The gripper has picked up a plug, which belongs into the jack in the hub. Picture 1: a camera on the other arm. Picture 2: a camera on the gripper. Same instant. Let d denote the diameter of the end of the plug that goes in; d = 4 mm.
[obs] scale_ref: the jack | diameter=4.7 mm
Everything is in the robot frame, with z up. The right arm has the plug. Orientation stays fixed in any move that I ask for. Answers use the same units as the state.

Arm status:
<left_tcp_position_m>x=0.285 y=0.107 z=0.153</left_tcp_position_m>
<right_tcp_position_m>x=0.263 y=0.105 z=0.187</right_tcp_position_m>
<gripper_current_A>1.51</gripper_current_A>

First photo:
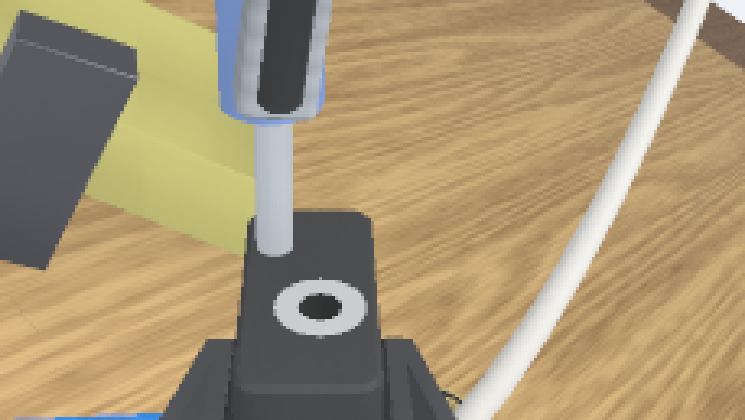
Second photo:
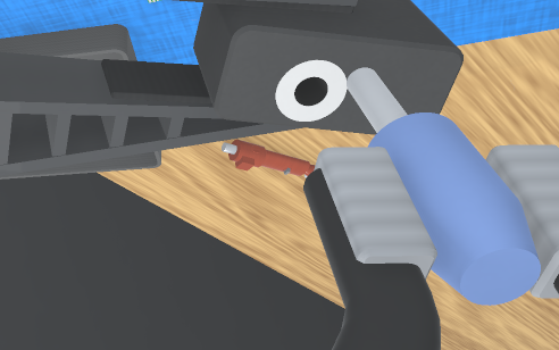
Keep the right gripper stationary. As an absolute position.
x=0.263 y=0.105 z=0.187

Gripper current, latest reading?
1.51 A
